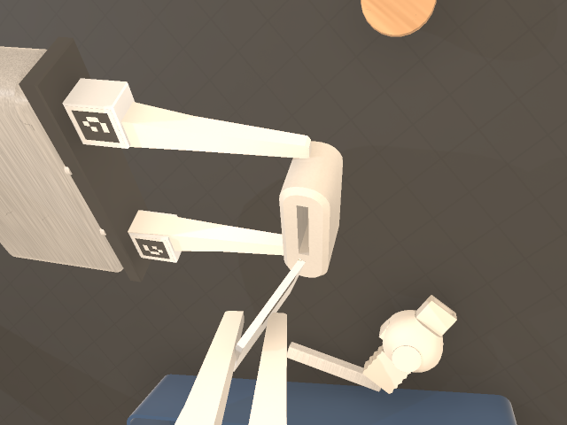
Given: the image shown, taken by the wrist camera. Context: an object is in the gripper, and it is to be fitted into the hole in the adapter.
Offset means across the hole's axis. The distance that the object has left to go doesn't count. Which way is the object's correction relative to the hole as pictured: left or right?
Left

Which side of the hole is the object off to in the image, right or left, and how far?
Right, 1.5 mm

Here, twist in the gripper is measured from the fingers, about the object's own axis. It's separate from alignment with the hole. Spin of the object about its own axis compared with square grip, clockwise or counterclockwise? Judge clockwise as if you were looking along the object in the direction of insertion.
clockwise

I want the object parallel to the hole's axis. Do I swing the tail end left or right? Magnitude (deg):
right, 17 degrees

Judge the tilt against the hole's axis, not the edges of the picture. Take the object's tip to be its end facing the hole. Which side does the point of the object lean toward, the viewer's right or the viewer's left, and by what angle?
The viewer's right, 17°

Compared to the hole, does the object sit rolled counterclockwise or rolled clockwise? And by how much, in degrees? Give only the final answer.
clockwise, 15 degrees

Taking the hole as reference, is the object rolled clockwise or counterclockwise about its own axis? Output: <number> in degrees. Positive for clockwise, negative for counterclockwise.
15

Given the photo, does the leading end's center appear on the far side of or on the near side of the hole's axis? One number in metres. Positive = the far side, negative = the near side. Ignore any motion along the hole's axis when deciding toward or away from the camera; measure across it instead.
0.0069
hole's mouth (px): (303,231)
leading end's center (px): (294,276)
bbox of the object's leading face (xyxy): [284, 257, 305, 293]
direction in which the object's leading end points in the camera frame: [0.54, -0.66, 0.52]
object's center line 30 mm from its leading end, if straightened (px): (267,365)
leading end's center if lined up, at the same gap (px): (293,264)
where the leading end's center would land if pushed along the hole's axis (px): (304,244)
